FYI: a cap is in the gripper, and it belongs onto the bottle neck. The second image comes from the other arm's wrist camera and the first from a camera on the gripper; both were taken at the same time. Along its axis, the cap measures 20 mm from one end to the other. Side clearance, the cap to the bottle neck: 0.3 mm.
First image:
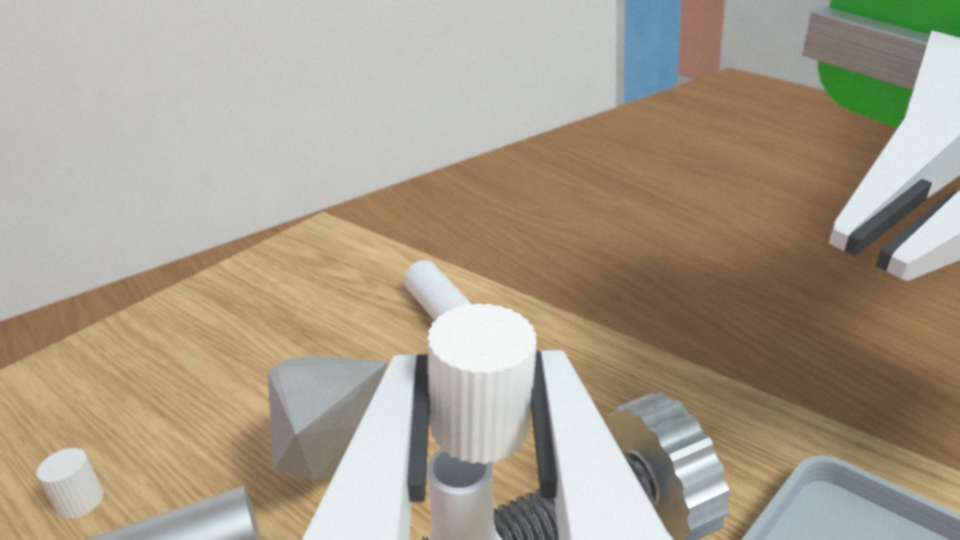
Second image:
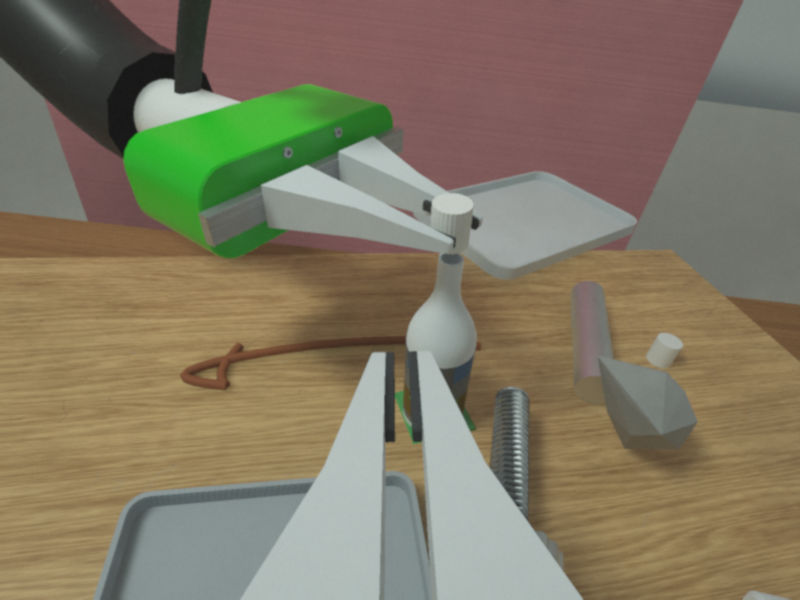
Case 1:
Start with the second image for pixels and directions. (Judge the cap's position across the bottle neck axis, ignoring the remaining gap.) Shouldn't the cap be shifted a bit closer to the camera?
No

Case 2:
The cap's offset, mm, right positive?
-1.8 mm

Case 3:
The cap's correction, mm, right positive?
1.8 mm

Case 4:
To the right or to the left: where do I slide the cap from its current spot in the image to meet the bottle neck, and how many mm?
To the right, 1.8 mm

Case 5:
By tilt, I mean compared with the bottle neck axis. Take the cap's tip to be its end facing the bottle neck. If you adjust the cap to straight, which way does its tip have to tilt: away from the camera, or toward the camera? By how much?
Toward the camera, 2 degrees

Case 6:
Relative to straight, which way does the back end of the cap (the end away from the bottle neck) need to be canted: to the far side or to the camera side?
Far side

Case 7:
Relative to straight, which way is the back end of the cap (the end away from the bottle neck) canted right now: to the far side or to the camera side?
Camera side
